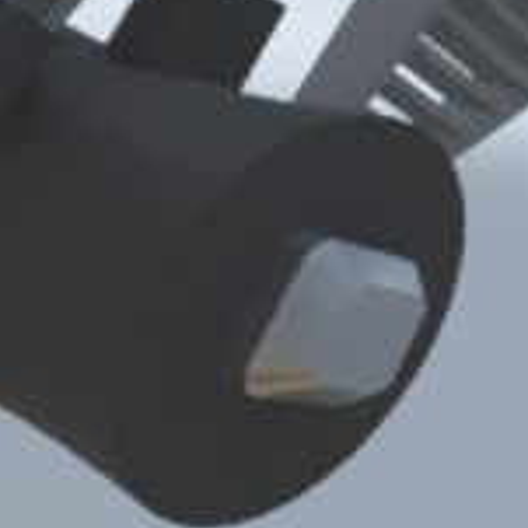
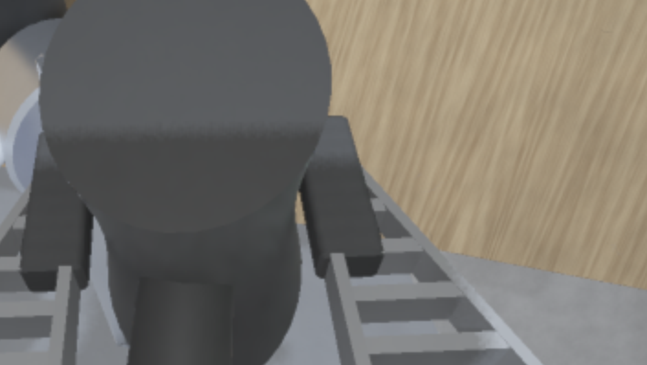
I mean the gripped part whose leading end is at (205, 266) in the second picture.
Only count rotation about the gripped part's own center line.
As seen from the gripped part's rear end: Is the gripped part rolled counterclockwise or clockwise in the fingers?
clockwise

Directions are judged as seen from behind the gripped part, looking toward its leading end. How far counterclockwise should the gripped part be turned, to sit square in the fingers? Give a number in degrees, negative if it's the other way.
8

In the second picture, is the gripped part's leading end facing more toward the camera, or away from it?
away
